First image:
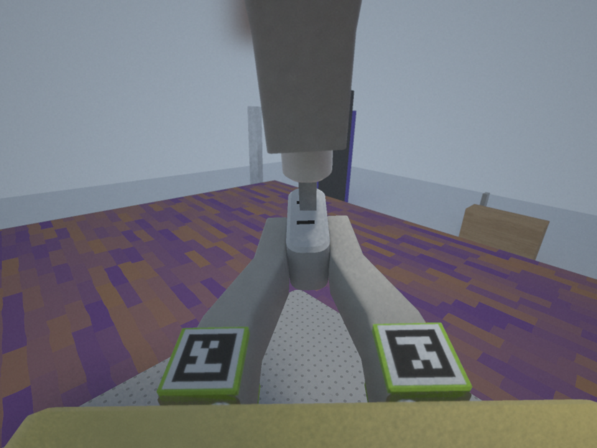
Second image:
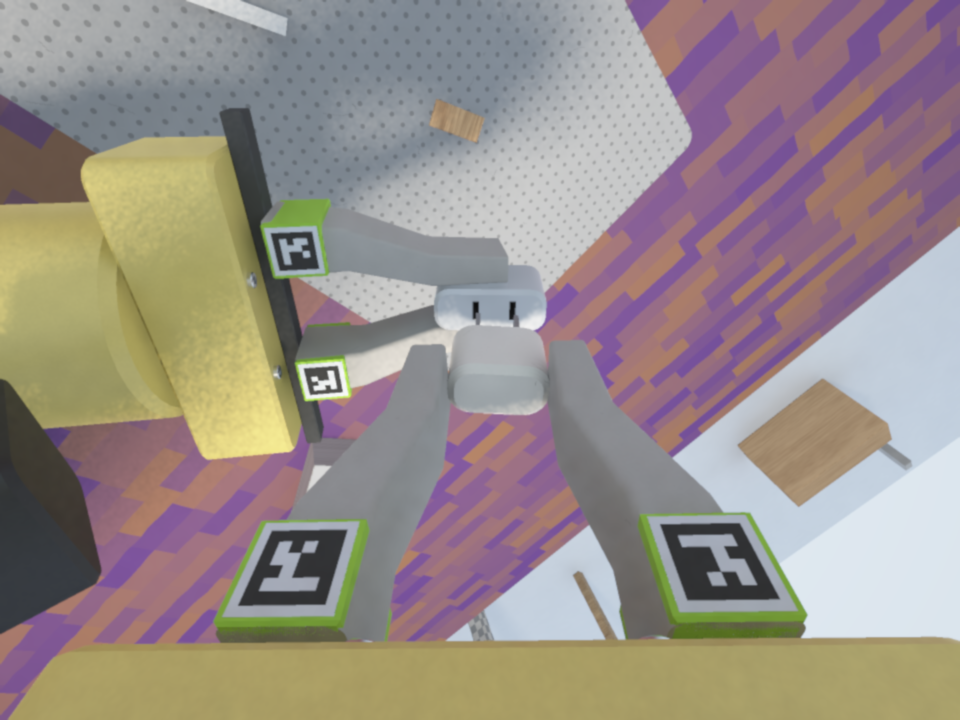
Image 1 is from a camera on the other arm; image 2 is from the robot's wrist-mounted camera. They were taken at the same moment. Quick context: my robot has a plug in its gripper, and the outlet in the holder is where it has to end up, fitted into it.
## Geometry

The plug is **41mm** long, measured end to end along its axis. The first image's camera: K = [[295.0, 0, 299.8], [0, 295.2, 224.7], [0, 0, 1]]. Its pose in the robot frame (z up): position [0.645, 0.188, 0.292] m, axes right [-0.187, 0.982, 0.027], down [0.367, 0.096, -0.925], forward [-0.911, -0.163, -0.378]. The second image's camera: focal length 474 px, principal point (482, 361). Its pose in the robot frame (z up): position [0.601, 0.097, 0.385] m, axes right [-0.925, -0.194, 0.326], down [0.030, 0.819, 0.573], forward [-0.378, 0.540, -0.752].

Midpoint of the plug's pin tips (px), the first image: (308, 199)

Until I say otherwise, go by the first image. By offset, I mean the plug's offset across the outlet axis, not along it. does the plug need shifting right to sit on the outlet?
no

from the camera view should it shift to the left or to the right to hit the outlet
to the left
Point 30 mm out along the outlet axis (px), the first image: (302, 142)
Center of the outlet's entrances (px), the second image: (494, 310)
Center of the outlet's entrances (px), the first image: (305, 211)

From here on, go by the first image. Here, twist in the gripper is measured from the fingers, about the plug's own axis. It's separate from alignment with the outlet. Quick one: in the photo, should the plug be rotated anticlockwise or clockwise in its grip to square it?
It should be rotated anticlockwise in its grip.

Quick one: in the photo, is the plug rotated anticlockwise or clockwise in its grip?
It's rotated clockwise in its grip.

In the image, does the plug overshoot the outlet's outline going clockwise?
Yes.

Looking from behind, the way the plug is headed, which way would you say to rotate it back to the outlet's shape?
Counterclockwise.
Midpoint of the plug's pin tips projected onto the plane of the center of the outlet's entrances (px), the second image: (496, 314)
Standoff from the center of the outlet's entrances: 5.4 mm
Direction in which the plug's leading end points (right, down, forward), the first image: [0.04, 0.74, 0.67]
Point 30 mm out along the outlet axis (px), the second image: (495, 357)
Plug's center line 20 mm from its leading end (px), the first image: (307, 153)
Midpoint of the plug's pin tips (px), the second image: (496, 321)
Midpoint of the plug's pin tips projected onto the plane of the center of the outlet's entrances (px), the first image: (308, 210)
